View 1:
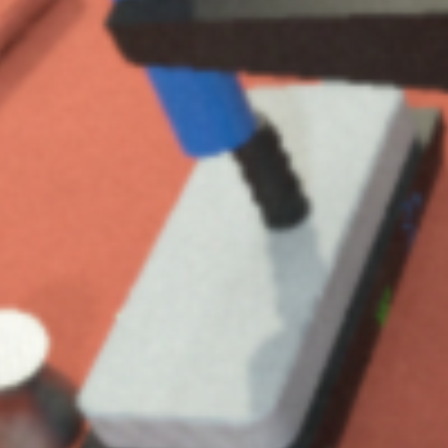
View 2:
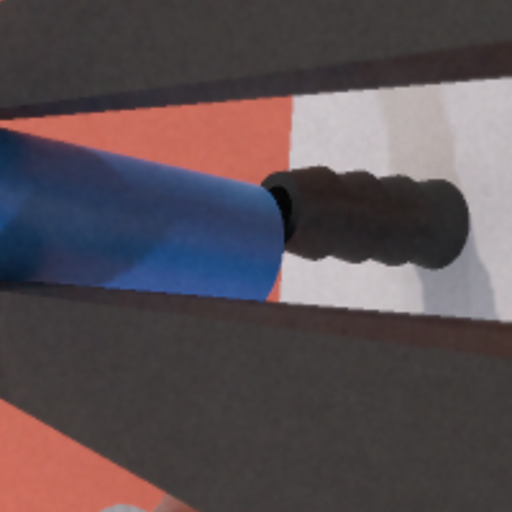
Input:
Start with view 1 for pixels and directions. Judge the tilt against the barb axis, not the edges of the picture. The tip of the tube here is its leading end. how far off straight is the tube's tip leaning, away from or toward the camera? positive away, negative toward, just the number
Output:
-6°
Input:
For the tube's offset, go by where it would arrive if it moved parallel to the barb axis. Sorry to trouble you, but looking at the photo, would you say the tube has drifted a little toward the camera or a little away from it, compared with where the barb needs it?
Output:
toward
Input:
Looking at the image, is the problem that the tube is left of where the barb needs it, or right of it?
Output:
It's left of it.
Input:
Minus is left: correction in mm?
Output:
4.7 mm
